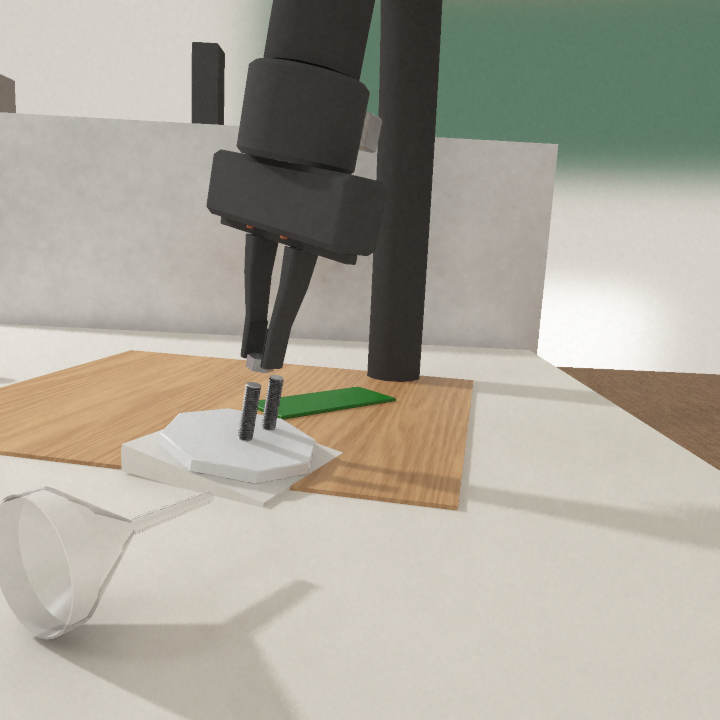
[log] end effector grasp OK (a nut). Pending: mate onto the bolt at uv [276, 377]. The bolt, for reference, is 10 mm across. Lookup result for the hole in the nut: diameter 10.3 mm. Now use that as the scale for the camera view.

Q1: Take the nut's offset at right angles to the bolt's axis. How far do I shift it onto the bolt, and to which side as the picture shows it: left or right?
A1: 12.0 mm to the right
